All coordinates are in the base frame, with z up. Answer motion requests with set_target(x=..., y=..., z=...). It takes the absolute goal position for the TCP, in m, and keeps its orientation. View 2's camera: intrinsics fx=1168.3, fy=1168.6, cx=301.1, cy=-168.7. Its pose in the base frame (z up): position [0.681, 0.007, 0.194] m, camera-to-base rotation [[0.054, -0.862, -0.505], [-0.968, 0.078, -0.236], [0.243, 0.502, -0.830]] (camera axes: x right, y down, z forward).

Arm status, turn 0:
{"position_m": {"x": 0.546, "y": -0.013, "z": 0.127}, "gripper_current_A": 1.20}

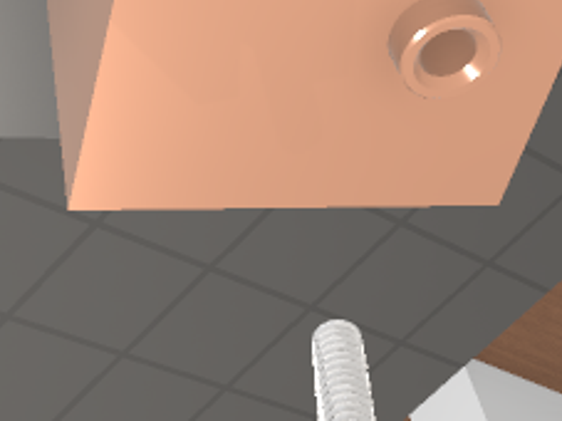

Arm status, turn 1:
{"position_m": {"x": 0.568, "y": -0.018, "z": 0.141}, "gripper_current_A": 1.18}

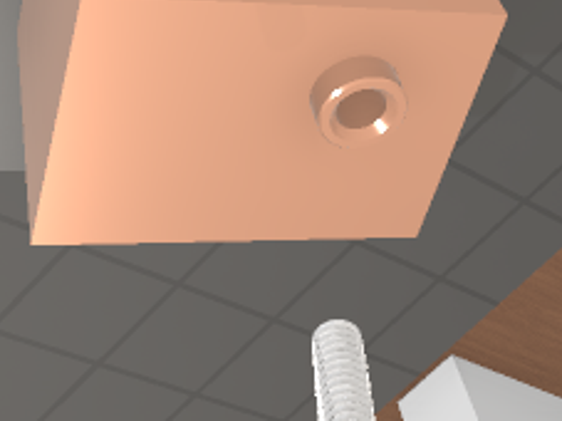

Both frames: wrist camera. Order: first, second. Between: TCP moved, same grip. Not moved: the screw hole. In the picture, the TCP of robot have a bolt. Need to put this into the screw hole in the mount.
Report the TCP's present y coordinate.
-0.018 m

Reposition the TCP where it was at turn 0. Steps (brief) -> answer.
Now at {"x": 0.568, "y": -0.018, "z": 0.141}
Move by {"x": -0.022, "y": 0.005, "z": -0.014}
x: 0.568 - 0.022 = 0.546
y: -0.018 + 0.005 = -0.013
z: 0.141 - 0.014 = 0.127
Answer: set_target(x=0.546, y=-0.013, z=0.127)

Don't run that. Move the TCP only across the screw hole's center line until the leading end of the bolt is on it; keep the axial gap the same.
set_target(x=0.569, y=-0.031, z=0.141)
